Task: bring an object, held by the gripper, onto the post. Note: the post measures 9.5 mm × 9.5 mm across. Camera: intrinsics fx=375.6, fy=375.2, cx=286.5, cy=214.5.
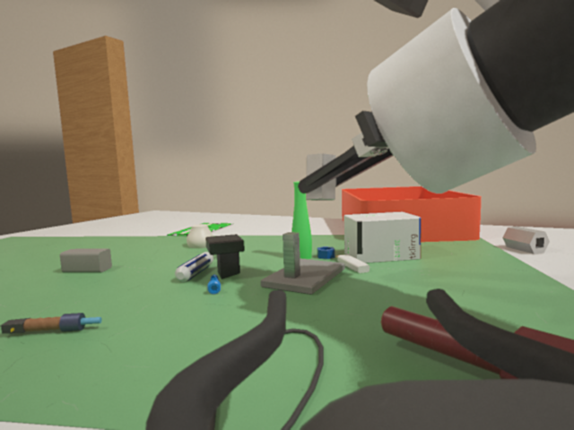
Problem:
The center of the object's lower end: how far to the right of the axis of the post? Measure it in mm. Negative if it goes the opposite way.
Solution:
+22.0

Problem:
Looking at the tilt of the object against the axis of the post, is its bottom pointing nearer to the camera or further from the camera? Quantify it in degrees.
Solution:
9° nearer

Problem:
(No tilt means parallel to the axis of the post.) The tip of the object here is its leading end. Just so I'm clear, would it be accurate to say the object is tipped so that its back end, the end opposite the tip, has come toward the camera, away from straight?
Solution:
No

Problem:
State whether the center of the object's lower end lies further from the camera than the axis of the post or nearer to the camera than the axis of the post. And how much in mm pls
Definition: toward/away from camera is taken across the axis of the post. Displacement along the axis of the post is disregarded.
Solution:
Hard to tell from this view: somewhere between 13.0 mm nearer and 4.0 mm further. A closer look or another angle would help.

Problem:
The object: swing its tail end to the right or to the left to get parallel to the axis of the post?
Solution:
Left

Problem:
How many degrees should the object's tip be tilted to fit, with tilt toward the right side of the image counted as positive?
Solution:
2°
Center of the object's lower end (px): [320, 199]
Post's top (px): [290, 233]
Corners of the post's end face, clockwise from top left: [282, 234], [288, 231], [299, 232], [293, 234]
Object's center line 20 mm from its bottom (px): [320, 171]
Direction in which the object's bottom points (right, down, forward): [-0.01, 1.00, -0.02]

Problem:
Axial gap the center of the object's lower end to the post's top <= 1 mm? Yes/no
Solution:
No
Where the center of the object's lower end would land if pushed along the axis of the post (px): [321, 234]
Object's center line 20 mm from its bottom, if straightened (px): [319, 171]
